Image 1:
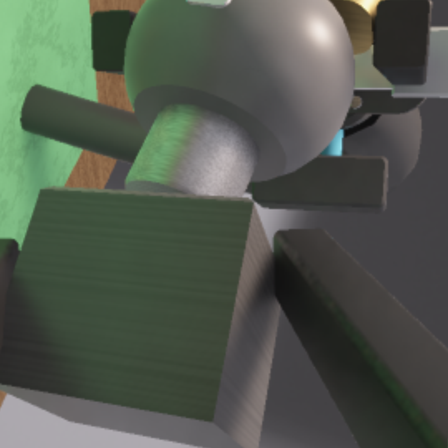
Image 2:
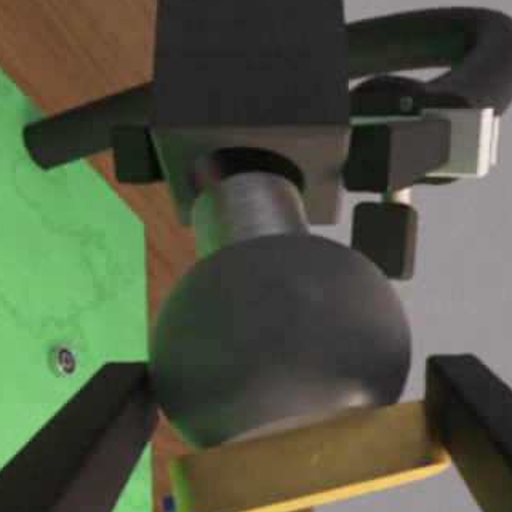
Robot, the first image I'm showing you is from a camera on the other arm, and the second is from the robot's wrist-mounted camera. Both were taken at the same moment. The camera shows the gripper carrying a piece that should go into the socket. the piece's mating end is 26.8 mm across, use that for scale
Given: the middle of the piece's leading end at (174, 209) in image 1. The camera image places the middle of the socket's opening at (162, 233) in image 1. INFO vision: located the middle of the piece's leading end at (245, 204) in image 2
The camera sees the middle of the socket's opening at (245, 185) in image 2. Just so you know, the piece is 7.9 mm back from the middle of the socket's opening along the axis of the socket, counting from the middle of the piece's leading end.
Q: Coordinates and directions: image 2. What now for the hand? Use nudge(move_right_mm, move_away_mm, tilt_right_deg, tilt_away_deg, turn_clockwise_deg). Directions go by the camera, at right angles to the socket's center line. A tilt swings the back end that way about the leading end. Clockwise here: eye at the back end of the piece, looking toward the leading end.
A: nudge(0.0, 3.3, -12, 1, 0)
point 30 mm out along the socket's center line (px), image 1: (189, 122)
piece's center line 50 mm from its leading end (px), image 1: (252, 42)
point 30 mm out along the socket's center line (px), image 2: (244, 293)
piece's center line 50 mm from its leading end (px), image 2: (292, 398)
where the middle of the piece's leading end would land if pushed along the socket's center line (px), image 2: (245, 177)
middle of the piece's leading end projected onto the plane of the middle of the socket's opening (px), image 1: (167, 239)
